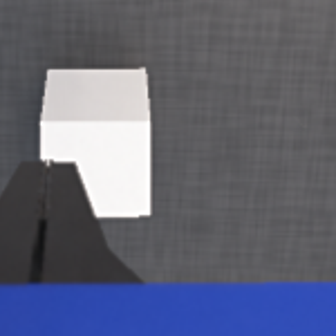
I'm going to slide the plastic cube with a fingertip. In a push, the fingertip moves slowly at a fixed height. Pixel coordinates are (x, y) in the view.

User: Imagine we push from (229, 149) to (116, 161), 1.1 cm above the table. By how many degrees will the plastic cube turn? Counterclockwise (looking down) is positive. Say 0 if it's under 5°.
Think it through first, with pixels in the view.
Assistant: In the view, it goes mostly left.
The center of mass is at (96, 139). Projected to the push's height, it's at (97, 126).
The push's line passes below the center of mass.
Pushing left, below the center of mass, turns it clockwise.
Answer: -34
